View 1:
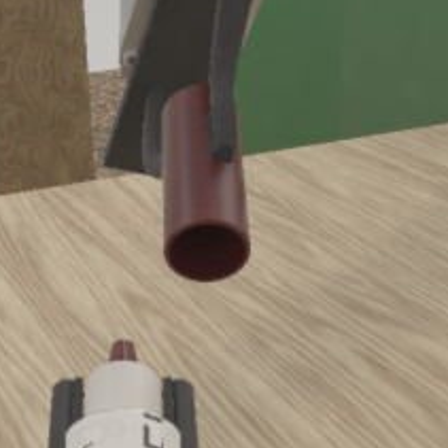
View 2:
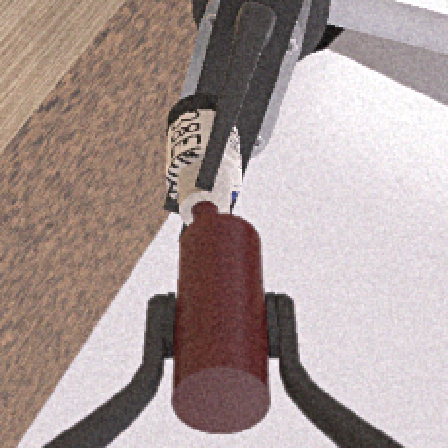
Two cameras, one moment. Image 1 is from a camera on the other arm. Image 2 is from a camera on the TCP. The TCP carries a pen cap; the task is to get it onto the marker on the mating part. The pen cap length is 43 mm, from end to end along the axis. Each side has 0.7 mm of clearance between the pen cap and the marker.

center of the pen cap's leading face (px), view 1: (207, 252)
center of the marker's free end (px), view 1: (123, 346)
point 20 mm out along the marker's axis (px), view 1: (123, 265)
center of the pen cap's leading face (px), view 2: (220, 245)
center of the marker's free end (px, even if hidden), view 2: (205, 231)
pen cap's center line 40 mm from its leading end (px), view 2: (221, 387)
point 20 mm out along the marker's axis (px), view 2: (207, 288)
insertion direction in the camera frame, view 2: [-0.03, -0.66, 0.75]
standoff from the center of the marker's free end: 24.7 mm
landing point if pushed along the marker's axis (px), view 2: (217, 175)
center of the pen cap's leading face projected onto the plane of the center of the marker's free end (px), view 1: (214, 351)

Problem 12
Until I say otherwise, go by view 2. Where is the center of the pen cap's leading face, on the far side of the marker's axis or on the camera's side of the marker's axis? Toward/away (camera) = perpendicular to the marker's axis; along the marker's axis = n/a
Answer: camera's side

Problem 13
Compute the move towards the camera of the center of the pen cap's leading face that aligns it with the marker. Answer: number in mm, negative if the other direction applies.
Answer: -16.2

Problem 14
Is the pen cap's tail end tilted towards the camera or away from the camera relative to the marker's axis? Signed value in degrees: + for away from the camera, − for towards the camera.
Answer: -1

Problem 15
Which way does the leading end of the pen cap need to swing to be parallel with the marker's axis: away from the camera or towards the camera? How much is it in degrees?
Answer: towards, 1 deg

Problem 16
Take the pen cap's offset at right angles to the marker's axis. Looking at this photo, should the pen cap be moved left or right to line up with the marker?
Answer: It should be moved left.

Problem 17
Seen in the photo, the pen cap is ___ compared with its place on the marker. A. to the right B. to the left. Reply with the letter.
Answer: A

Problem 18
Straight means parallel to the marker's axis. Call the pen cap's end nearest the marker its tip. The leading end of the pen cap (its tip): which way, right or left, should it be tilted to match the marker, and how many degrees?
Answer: Left, 2°

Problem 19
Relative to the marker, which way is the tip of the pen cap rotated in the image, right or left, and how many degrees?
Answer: Right, 2 degrees

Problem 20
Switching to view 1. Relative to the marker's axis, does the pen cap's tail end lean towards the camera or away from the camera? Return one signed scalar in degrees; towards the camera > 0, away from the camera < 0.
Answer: -2

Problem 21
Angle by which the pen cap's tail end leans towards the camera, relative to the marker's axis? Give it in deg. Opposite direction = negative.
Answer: -2
